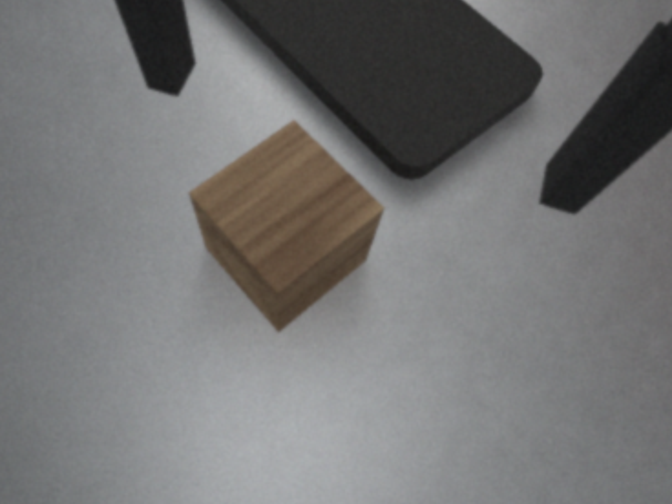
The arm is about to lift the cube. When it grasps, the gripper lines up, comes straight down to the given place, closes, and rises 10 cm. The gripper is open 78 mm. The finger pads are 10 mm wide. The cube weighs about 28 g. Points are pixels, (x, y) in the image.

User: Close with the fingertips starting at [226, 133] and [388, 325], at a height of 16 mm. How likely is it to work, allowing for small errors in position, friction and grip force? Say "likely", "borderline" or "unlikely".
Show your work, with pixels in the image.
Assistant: Way in: clear.
The fingers overlap it by 20 mm from their tips.
Width at the pads: 36 mm
Once gripped, the pads press on it head-on.
Weight: about 28 g
Center of mass: [286, 229], 6 mm horizontally from the middle of where it's gripped
The pads can hold that.
Answer: likely
